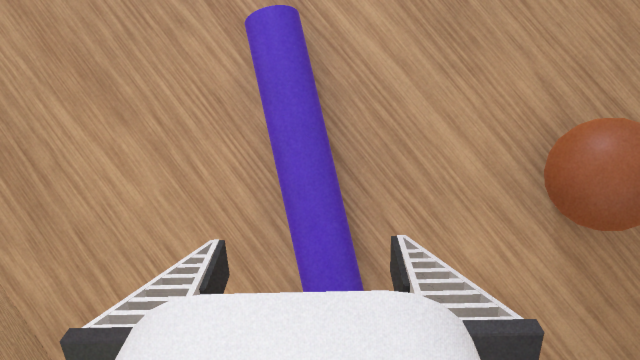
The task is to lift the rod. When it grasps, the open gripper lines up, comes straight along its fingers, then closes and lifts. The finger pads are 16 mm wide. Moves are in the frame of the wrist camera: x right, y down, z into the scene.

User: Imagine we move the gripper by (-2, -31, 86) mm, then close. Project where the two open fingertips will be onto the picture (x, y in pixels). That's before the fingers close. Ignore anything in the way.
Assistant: (255, 178) and (364, 174)

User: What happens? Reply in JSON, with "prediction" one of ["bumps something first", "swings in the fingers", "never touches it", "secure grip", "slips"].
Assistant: {"prediction": "secure grip"}

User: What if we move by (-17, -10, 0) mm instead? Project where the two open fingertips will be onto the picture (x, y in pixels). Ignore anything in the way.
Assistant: (183, 230) and (346, 225)

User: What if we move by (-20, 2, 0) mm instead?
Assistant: (176, 262) and (338, 258)
